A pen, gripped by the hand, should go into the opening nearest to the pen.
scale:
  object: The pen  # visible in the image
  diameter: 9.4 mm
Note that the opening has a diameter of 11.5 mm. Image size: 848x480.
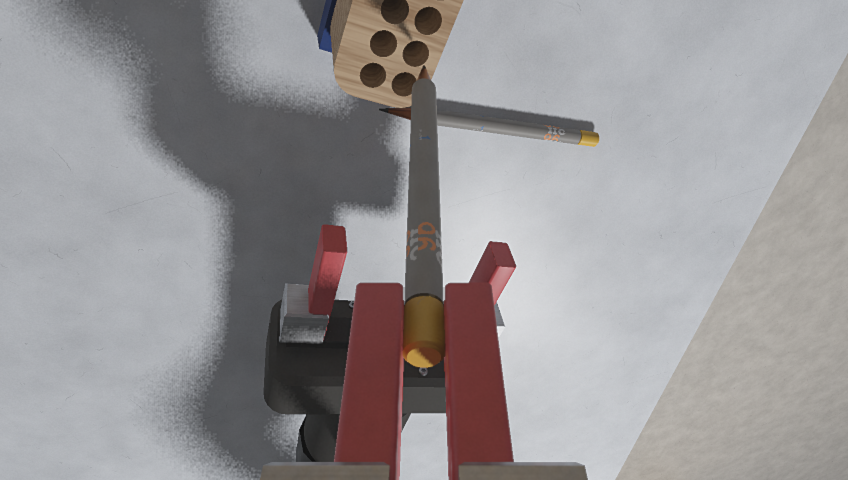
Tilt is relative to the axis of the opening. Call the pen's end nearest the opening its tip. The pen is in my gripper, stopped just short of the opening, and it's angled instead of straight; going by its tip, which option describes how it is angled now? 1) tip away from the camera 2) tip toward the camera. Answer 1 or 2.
1

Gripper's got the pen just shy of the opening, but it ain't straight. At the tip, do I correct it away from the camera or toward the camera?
Toward

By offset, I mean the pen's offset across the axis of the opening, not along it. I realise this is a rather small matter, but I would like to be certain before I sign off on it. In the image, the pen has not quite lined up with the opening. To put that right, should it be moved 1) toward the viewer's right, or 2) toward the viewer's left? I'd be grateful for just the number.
2

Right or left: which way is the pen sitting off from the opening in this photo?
right

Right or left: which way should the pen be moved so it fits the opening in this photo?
left

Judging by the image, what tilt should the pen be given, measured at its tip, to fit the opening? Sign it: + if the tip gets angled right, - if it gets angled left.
-9°

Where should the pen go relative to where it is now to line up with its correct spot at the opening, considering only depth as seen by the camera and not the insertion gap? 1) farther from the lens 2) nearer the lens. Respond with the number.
2

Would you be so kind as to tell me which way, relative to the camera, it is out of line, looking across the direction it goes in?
Away from the camera
